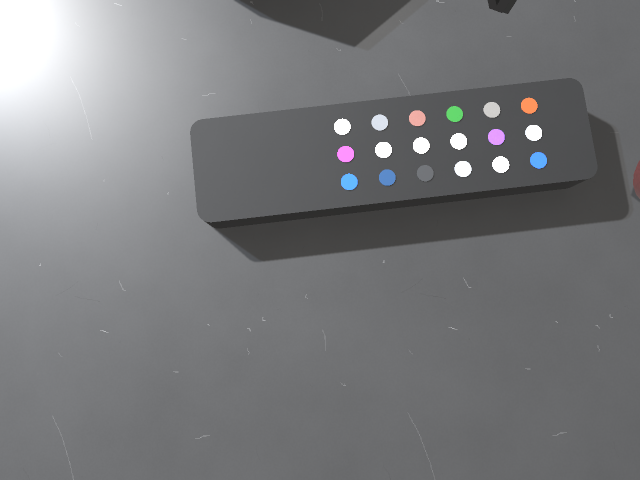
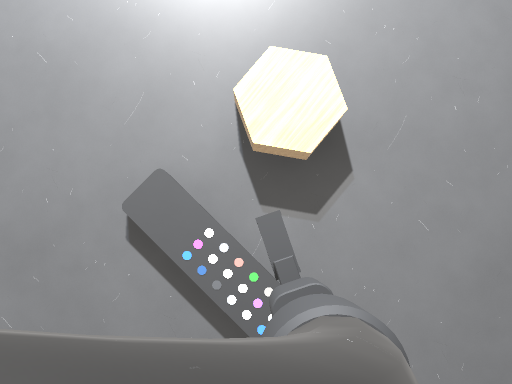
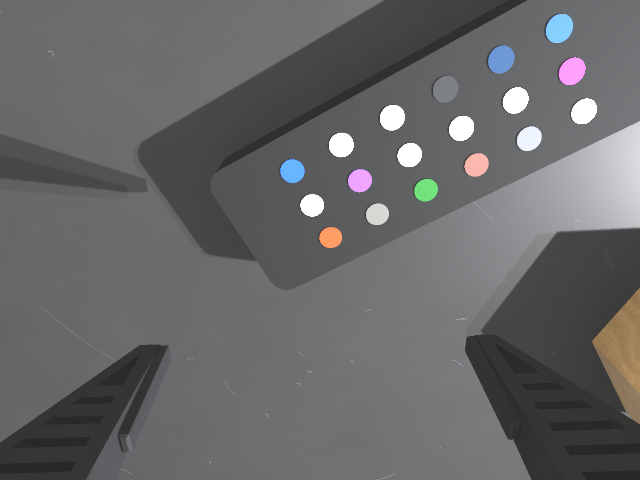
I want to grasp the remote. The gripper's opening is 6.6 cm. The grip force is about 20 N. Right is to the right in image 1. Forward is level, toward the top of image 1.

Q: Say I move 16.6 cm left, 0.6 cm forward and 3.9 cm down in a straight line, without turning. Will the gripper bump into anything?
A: No
